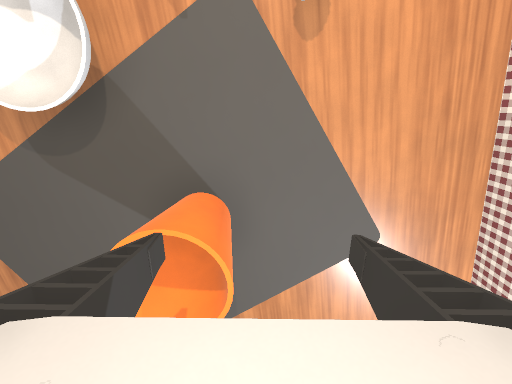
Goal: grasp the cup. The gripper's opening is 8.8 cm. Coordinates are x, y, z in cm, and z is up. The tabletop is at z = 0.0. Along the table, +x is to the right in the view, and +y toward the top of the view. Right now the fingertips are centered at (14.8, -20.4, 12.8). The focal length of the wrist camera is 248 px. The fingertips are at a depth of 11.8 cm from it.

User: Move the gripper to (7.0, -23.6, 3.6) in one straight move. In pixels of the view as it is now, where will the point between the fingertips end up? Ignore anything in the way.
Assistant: (167, 223)

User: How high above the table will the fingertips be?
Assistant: 3.6 cm

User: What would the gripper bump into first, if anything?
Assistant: The cup
